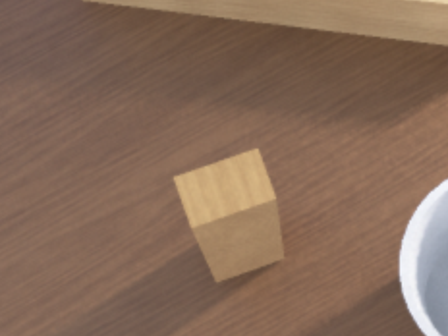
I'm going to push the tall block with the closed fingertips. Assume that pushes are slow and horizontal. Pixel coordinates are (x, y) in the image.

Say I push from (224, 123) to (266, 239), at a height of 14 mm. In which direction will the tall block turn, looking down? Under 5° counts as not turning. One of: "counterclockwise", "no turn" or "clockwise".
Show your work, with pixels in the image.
In the image, it goes mostly down.
The center of mass is at (234, 222). Projected to the push's height, it's at (241, 243).
The push's line passes right of the center of mass.
Pushing down, right of the center of mass, turns it clockwise.
Answer: clockwise
